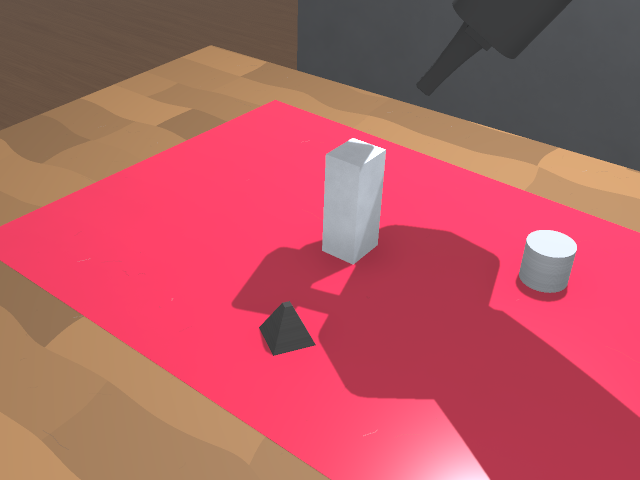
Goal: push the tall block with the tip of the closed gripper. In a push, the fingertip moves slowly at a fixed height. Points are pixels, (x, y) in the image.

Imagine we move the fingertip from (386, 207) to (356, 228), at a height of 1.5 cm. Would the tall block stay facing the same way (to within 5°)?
Yes
